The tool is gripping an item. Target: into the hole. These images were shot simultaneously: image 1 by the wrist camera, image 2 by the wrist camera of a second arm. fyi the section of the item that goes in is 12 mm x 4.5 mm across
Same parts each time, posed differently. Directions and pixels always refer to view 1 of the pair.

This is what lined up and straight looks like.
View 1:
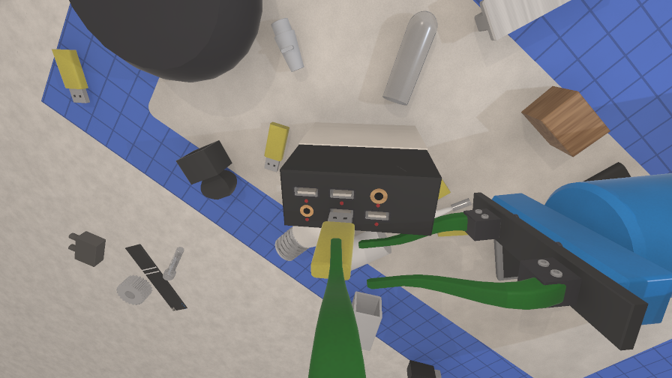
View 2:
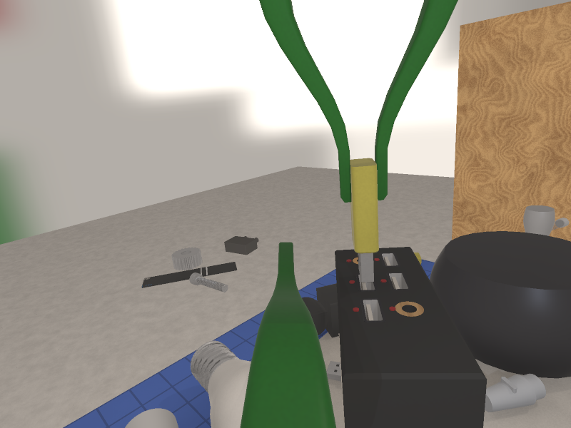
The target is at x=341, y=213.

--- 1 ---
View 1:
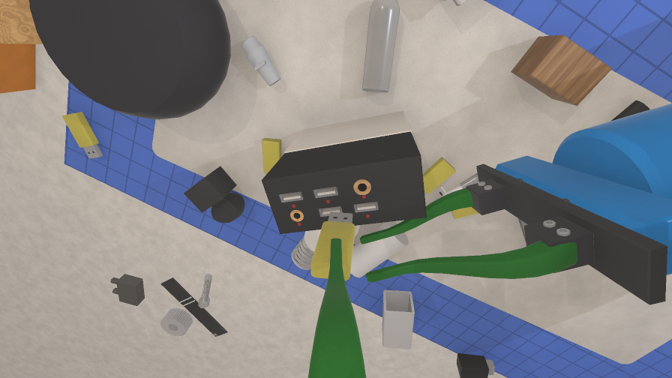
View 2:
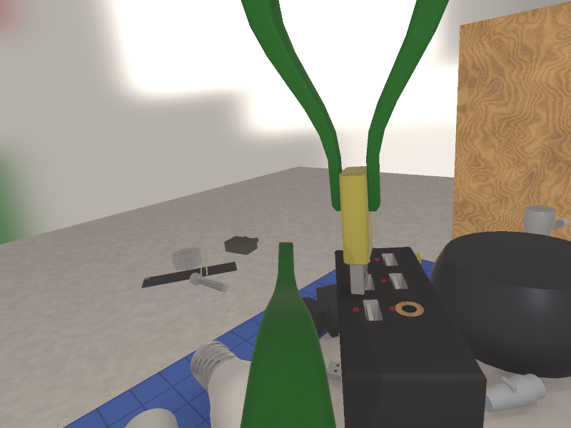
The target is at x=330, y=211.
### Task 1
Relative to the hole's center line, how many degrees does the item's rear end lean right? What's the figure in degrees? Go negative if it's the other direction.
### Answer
0

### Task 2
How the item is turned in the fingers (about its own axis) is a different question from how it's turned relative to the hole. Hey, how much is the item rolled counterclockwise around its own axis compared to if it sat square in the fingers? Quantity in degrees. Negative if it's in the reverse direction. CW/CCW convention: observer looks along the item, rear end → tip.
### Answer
0

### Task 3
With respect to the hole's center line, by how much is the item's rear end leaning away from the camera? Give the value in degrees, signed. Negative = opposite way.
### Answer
0

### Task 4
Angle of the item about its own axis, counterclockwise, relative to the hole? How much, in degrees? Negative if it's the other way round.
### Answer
-13
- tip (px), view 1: x=341, y=216
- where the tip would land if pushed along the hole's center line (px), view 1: x=341, y=214

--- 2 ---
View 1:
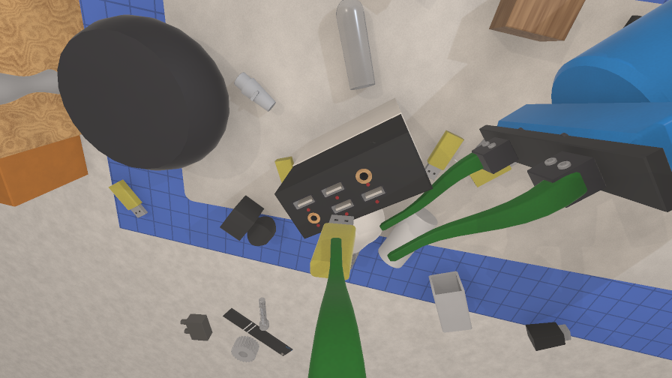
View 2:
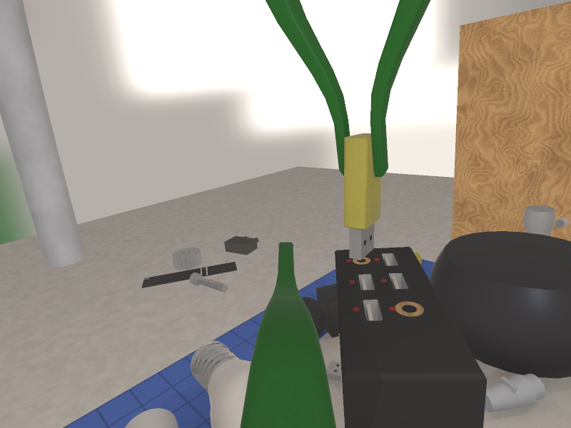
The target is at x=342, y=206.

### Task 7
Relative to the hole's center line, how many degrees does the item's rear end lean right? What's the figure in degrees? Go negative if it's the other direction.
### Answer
-2

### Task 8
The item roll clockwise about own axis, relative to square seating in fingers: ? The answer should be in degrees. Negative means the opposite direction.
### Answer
0

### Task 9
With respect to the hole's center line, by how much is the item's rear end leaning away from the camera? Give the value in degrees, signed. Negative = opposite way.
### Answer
-3

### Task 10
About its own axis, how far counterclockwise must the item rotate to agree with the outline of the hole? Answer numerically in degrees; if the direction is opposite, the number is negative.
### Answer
29
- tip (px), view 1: x=342, y=218
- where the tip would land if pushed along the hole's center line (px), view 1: x=344, y=207

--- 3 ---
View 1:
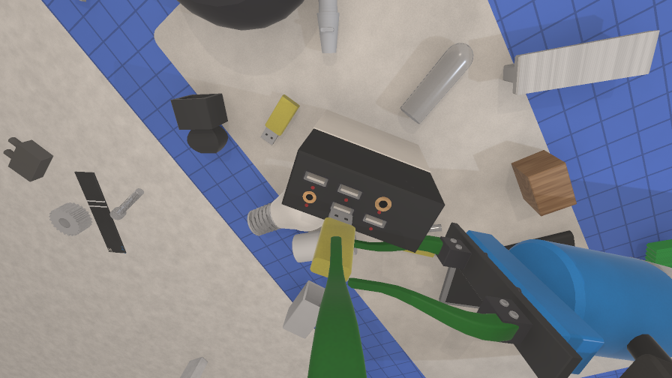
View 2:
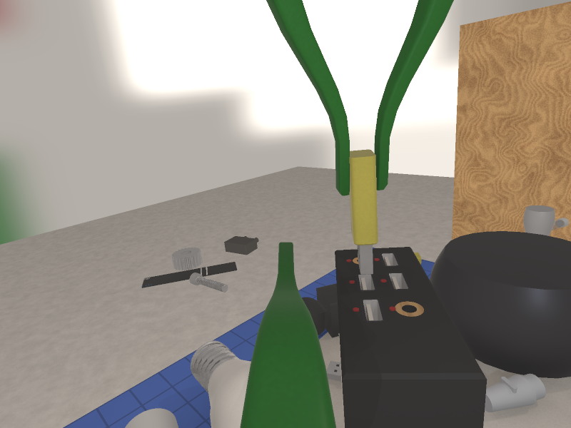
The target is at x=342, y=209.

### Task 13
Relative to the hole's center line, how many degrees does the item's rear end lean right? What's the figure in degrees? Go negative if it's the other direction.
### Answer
0

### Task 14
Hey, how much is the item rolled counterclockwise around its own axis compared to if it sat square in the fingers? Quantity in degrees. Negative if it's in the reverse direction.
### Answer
-19

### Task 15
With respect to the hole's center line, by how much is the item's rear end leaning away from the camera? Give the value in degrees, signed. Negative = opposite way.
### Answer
0

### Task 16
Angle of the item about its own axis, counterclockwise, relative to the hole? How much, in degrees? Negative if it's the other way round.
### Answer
0
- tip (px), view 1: x=340, y=215
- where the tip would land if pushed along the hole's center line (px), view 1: x=341, y=209

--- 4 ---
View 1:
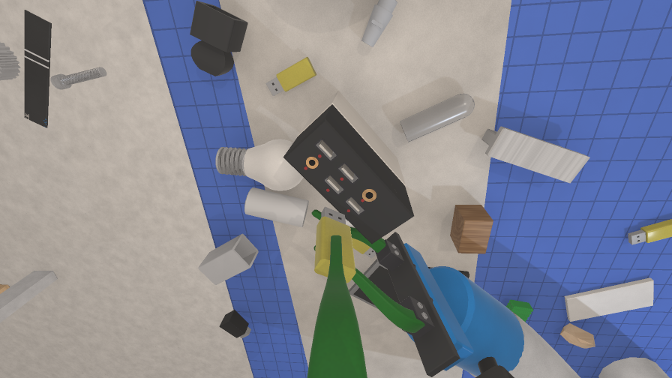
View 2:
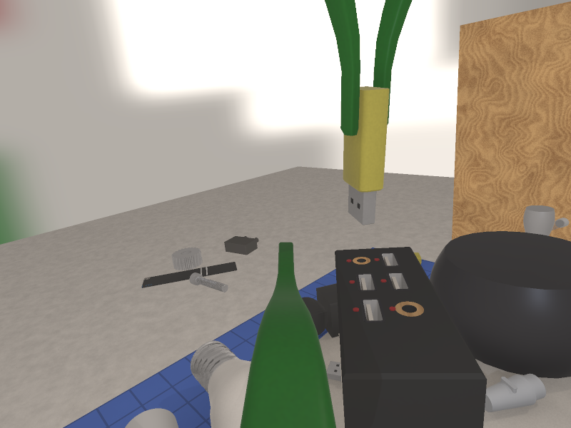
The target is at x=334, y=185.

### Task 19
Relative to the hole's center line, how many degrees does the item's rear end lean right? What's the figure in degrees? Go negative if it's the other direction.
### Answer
6

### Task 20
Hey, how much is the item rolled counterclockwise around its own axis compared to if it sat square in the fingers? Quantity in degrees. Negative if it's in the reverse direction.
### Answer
-27

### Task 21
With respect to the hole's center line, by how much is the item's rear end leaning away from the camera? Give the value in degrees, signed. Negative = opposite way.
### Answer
0

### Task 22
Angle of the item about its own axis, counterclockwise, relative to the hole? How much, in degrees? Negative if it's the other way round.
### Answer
20
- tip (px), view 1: x=333, y=213
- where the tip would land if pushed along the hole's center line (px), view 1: x=337, y=191
